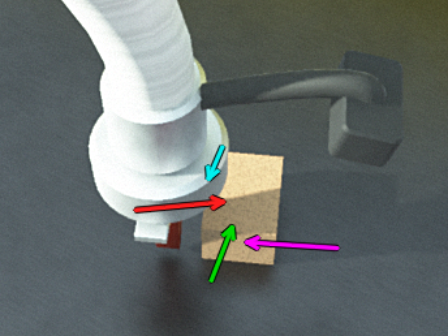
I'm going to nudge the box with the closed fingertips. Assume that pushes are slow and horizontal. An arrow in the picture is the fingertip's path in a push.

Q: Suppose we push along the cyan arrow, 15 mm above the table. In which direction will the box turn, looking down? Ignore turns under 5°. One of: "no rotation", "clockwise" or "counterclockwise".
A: counterclockwise
